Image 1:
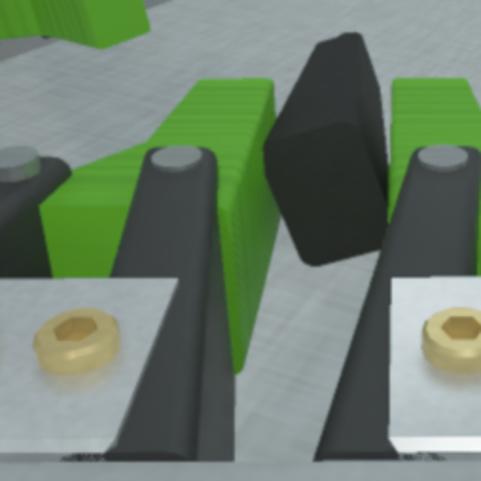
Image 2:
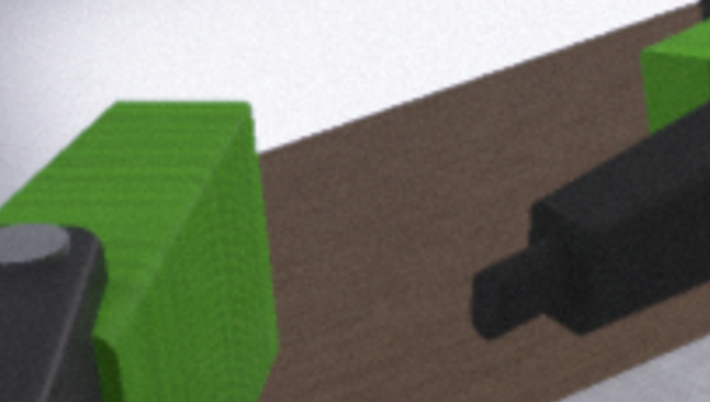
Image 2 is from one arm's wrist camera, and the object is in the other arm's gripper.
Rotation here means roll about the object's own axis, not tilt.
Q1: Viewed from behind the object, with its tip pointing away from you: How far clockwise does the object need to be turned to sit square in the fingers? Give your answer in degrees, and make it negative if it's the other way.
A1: 17
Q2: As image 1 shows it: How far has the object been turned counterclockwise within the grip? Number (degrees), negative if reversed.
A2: 17
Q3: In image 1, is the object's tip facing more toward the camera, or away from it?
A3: away
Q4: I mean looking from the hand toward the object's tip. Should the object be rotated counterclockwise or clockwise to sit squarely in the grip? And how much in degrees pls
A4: clockwise, 17 degrees
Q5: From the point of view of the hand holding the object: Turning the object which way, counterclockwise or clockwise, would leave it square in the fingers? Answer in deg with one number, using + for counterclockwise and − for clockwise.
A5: -17
